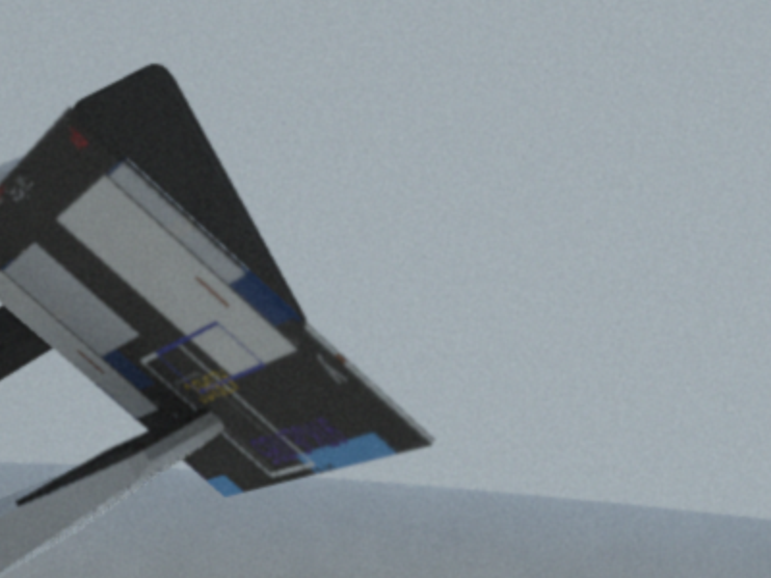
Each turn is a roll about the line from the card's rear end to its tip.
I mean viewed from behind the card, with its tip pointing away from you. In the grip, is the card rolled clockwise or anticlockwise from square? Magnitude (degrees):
20° clockwise
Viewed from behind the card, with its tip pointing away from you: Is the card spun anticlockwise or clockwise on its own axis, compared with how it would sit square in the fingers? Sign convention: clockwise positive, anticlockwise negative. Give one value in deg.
20
